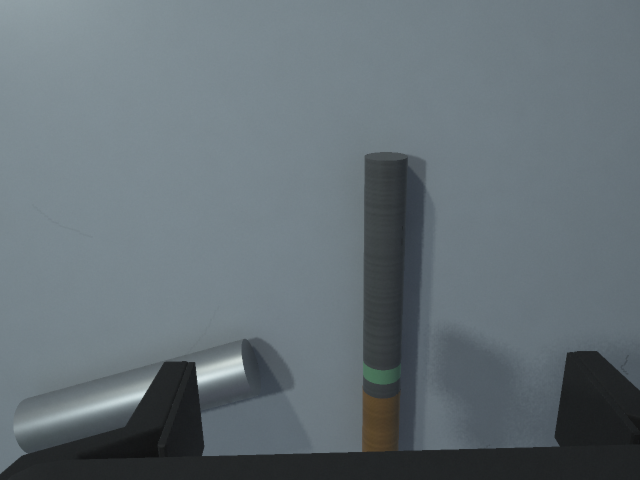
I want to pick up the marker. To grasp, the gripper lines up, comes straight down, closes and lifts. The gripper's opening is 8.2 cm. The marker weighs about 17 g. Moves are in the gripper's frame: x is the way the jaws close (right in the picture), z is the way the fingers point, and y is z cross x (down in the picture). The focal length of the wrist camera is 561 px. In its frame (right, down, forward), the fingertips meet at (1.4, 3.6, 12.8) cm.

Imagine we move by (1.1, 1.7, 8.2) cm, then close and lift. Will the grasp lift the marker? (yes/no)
no

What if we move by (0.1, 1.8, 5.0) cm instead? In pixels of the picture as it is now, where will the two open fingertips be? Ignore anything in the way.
(237, 356) and (491, 349)

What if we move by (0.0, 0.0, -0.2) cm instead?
(199, 409) and (562, 399)

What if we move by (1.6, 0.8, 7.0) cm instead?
(285, 299) and (519, 294)

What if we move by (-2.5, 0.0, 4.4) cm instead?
(144, 317) and (417, 310)

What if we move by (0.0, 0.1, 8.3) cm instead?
(241, 266) and (465, 261)

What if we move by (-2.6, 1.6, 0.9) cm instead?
(110, 440) and (436, 431)
